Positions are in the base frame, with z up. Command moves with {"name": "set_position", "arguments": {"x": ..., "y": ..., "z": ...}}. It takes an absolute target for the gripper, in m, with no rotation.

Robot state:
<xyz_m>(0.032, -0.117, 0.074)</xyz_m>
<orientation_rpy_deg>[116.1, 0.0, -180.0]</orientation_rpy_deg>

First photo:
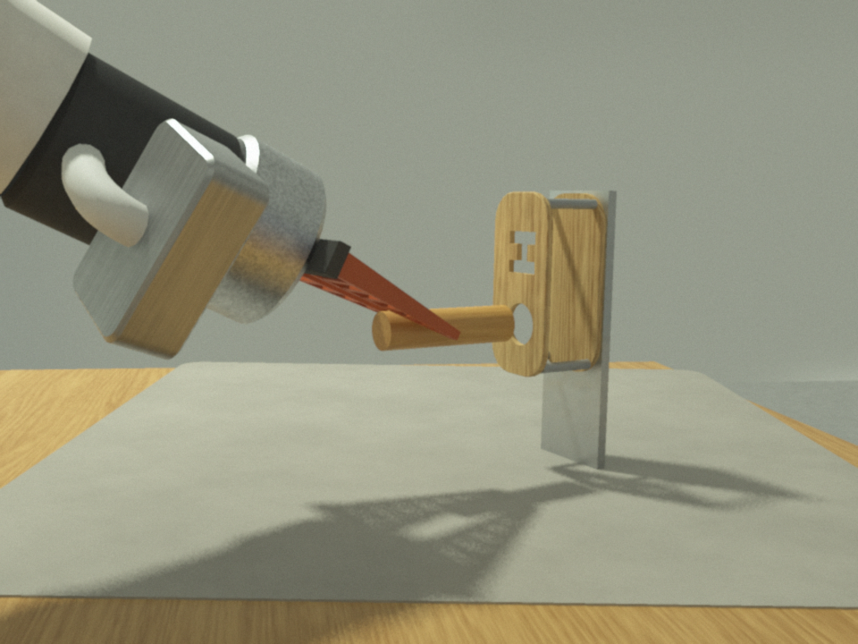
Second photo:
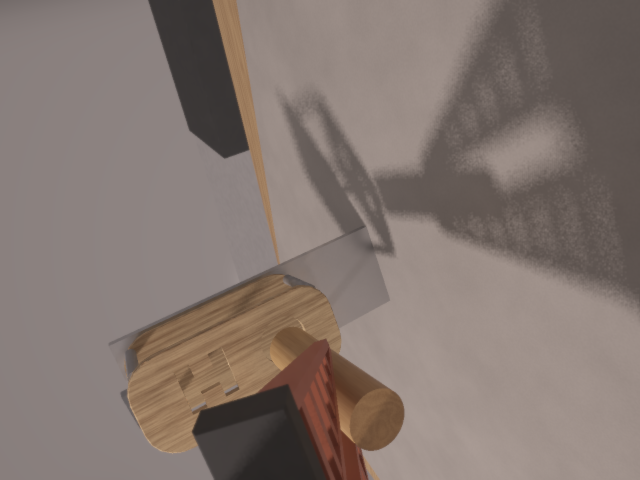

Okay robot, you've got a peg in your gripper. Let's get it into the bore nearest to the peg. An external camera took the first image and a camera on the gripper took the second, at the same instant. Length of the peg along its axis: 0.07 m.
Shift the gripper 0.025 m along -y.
{"name": "set_position", "arguments": {"x": 0.032, "y": -0.142, "z": 0.074}}
